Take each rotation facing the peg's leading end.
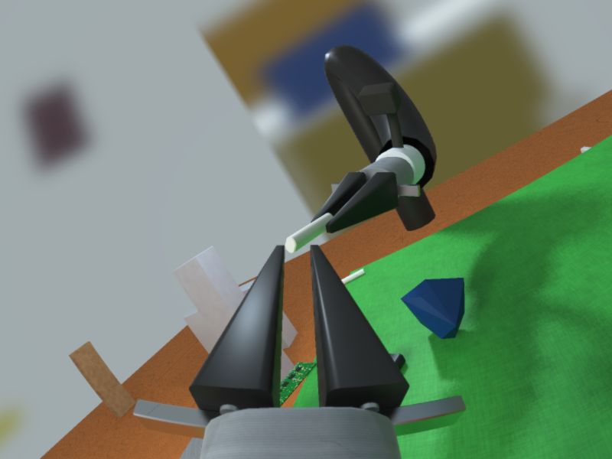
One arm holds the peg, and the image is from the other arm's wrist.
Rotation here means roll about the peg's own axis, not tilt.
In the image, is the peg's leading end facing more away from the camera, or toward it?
toward
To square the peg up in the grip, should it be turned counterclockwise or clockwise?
counterclockwise
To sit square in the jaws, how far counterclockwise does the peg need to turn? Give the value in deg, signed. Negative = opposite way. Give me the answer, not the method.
26
